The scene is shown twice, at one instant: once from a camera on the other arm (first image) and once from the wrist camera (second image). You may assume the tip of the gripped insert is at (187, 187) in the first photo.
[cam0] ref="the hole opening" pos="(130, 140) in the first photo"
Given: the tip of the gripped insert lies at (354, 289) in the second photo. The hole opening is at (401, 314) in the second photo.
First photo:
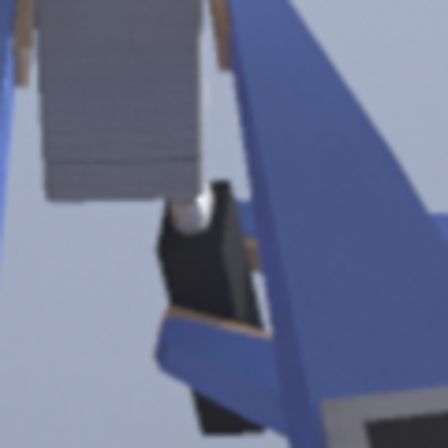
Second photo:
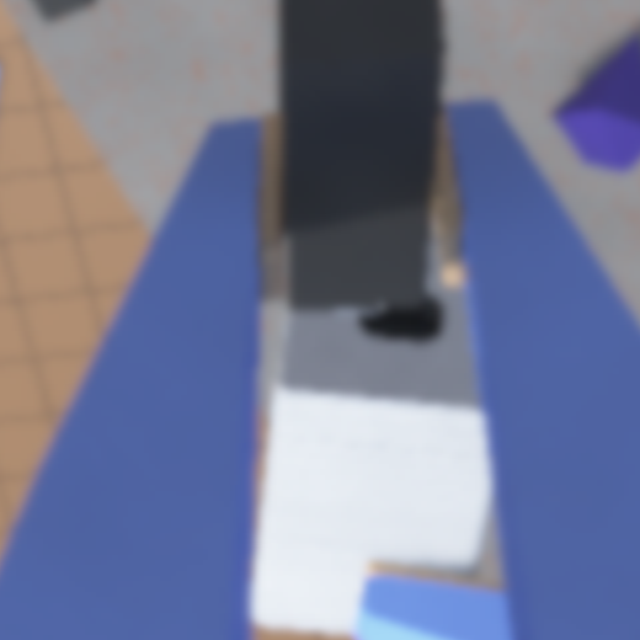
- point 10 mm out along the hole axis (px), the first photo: (132, 202)
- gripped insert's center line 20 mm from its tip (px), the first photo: (212, 291)
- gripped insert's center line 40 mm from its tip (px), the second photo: (360, 16)
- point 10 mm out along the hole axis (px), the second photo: (412, 245)
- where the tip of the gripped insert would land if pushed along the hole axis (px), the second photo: (343, 374)
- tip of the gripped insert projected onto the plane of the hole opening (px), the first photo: (186, 113)
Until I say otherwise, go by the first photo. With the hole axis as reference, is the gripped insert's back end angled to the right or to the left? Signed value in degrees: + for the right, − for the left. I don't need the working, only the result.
10
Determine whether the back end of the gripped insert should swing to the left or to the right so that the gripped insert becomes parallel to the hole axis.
left
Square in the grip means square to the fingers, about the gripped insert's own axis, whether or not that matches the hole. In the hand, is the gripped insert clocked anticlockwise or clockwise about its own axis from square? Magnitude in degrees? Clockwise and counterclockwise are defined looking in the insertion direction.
clockwise, 1°
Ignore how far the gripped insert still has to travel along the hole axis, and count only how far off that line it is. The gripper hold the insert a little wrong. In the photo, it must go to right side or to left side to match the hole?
Left side
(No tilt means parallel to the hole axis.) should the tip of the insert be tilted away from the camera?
yes
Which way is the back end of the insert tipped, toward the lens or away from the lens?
Away from the lens
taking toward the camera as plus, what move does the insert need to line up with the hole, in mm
+4.6 mm
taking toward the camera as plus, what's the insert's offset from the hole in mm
-4.6 mm
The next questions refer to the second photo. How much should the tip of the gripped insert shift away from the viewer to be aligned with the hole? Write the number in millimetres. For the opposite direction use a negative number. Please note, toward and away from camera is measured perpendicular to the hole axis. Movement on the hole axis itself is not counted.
7.5
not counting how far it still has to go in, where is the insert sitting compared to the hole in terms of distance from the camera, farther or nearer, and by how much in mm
nearer, 7.5 mm
